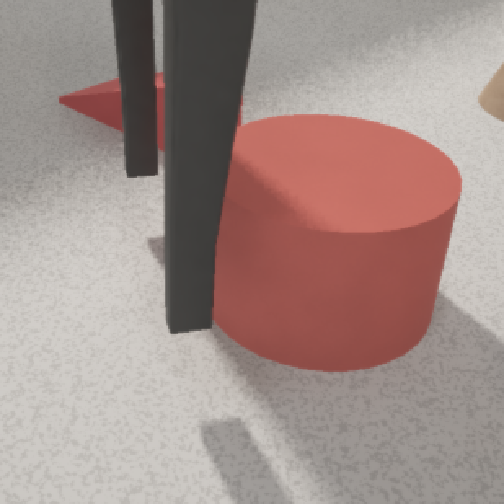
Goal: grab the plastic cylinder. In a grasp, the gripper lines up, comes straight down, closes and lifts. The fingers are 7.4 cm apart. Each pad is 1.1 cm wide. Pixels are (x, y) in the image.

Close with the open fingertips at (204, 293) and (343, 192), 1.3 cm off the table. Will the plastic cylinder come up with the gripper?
Yes.
